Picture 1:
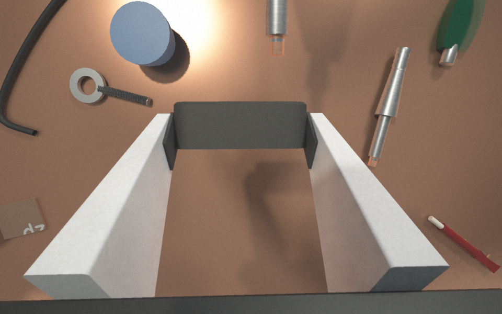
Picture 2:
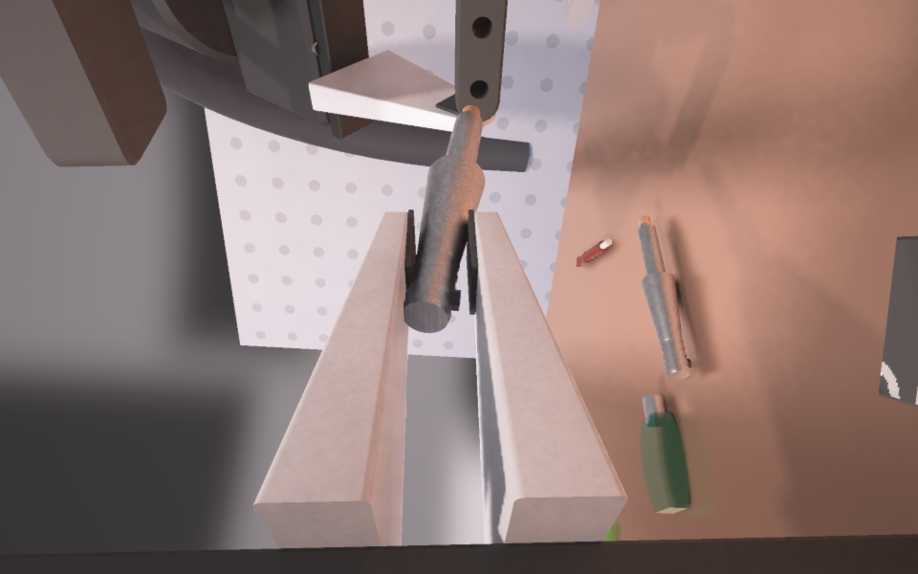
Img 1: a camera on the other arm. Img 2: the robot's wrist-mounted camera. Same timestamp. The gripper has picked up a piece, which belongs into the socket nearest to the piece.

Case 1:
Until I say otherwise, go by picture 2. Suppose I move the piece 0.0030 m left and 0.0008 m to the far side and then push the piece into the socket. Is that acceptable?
Not yet. That move goes the wrong way. Tilt the piece's rear end 8.3° right, pivoting on its tip. Shift the piece 0.0030 m right and 0.0008 m to the far side. Then guide it straight in.
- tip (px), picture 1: (276, 55)
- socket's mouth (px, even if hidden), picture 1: (276, 102)
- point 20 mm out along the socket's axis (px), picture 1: (276, 45)
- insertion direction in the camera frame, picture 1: [0.00, 0.99, 0.10]
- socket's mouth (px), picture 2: (479, 89)
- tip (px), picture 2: (471, 113)
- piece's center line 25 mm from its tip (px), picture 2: (460, 160)
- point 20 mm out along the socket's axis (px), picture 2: (483, 121)
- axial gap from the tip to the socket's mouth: 0.0158 m
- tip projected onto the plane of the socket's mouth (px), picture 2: (468, 88)
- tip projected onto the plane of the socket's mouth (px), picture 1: (276, 102)

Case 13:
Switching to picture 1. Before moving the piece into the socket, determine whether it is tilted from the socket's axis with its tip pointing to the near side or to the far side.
far side
